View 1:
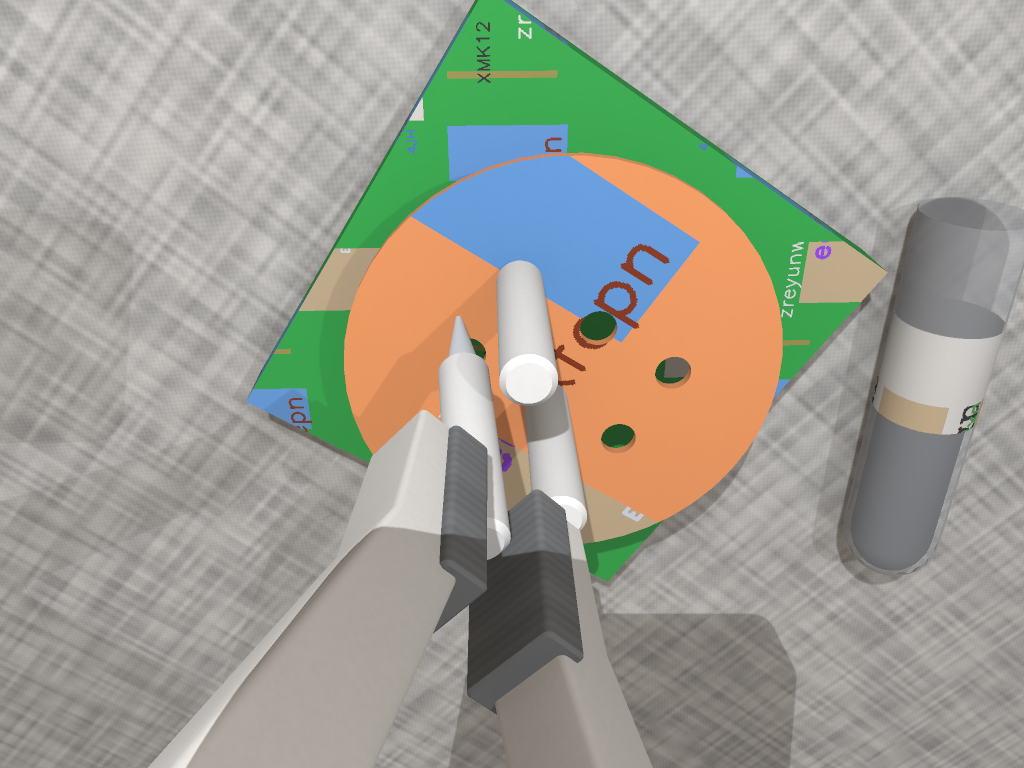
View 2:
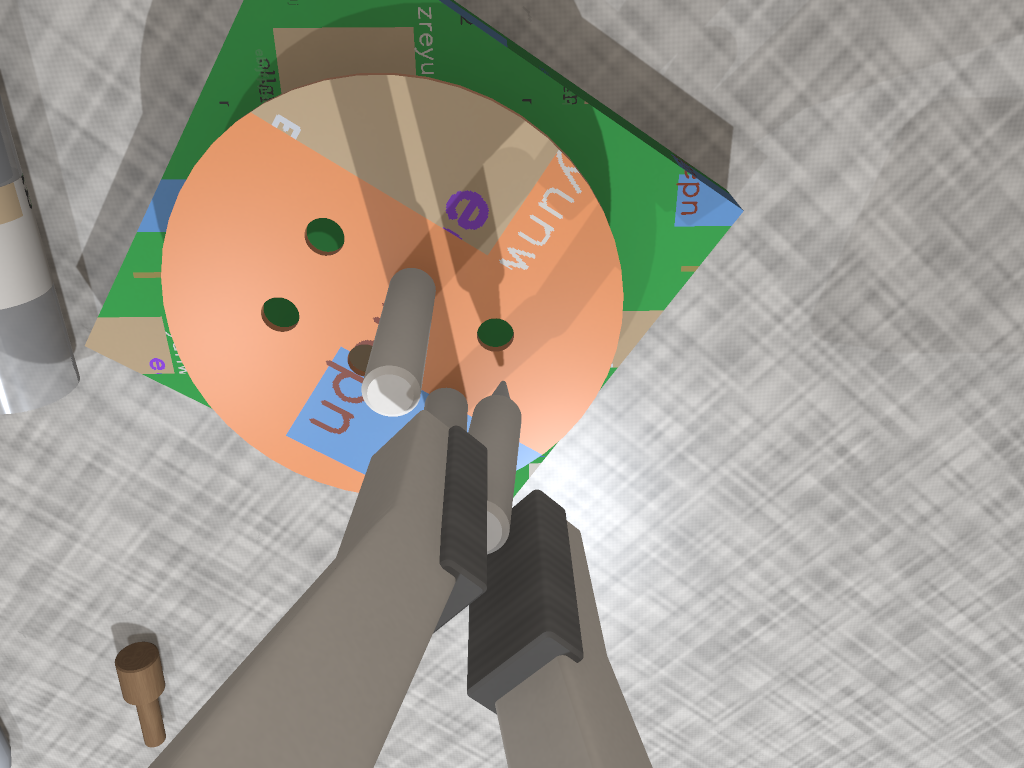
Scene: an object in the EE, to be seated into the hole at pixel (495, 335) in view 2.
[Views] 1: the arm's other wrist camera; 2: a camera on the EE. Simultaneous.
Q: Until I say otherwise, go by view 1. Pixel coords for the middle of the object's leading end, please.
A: [458, 318]

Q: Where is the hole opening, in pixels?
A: [467, 354]

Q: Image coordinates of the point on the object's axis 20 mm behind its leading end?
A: [464, 379]

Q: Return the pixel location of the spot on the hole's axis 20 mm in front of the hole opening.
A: [465, 403]

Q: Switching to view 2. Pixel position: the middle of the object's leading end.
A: [503, 383]

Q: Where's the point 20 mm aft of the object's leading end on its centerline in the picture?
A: [496, 421]

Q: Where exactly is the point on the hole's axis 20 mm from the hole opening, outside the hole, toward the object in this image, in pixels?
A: [495, 383]

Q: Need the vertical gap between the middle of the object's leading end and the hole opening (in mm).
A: 3.1

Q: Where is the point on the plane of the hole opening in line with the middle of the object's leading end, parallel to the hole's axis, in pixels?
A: [503, 376]

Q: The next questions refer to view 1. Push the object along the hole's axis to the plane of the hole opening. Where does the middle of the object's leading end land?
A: [459, 312]

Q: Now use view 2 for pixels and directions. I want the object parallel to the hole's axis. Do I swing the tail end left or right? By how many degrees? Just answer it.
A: 4° right

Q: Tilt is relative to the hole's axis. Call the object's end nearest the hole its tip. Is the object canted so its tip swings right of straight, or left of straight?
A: Right

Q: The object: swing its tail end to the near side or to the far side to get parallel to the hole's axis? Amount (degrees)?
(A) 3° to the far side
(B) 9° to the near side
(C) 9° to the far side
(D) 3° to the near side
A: C

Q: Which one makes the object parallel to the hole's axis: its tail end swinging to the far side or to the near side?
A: Far side

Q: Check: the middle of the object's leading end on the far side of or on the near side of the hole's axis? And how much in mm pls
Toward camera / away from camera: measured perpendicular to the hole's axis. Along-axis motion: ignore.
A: 9.6 mm to the far side

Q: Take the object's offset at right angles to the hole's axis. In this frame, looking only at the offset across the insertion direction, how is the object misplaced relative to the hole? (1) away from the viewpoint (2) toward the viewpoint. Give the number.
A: 1

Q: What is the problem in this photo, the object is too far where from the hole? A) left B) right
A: B

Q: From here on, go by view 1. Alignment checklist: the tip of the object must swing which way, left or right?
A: right
